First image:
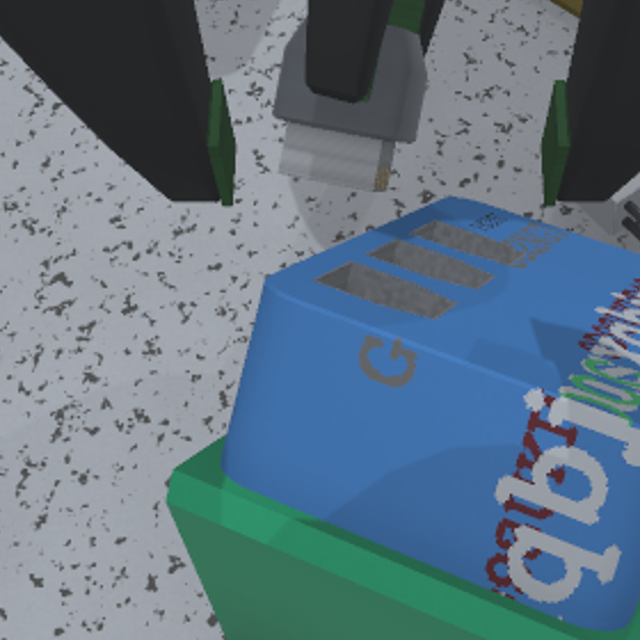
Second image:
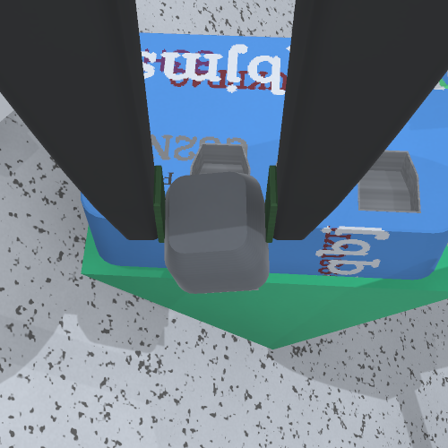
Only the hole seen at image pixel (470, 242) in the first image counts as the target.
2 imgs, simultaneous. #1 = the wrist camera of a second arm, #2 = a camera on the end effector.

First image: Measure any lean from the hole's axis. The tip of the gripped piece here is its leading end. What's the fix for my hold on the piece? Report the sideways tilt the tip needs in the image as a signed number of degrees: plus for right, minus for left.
-4°
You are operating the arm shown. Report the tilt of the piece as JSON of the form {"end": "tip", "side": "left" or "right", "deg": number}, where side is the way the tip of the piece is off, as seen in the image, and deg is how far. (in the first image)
{"end": "tip", "side": "right", "deg": 4}
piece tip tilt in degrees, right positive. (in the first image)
4
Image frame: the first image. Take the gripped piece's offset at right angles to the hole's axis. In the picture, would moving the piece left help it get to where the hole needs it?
No
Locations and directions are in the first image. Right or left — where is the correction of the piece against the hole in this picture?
Right
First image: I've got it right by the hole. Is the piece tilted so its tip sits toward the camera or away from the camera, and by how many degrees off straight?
Tip toward the camera, 9°
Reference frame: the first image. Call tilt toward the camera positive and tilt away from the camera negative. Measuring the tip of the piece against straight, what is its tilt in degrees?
+9°
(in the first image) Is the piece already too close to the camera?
No
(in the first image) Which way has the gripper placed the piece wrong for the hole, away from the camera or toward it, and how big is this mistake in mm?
Away from the camera, 3.2 mm.
